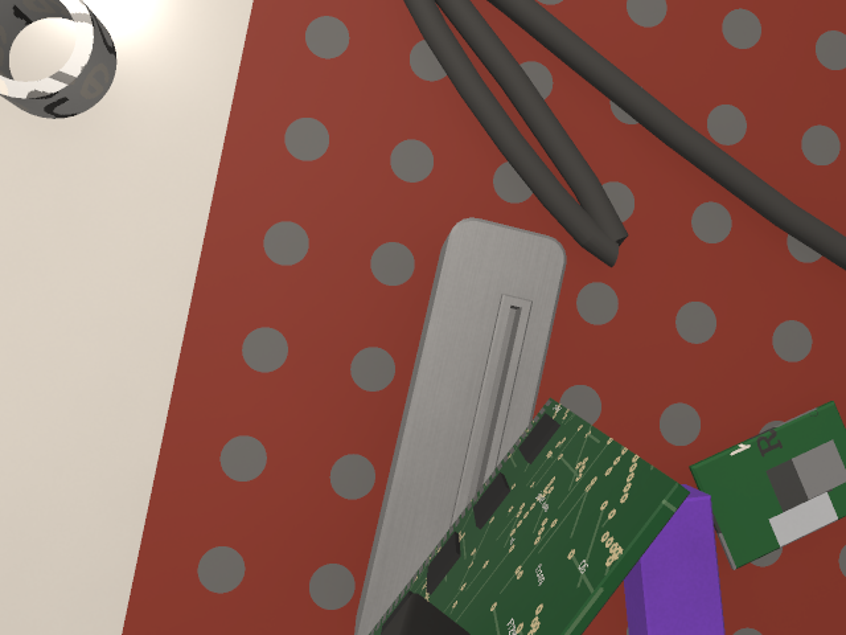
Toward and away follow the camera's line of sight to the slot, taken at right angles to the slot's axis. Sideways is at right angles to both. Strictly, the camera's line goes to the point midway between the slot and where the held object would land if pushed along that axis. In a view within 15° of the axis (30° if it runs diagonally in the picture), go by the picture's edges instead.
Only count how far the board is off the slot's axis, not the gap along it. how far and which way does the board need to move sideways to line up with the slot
12.5 mm right

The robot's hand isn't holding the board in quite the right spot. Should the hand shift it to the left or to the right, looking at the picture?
It should shift it to the right.

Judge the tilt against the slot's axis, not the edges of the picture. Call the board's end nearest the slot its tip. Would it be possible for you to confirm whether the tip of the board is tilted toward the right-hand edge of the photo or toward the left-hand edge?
It is tilted toward the right-hand edge.

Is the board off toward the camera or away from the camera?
away from the camera

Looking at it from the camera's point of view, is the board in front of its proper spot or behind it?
behind

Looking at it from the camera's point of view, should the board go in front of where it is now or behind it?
front

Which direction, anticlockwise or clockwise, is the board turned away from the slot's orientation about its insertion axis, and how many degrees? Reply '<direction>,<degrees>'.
clockwise,24

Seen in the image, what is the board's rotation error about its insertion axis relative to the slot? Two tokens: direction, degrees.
clockwise 24
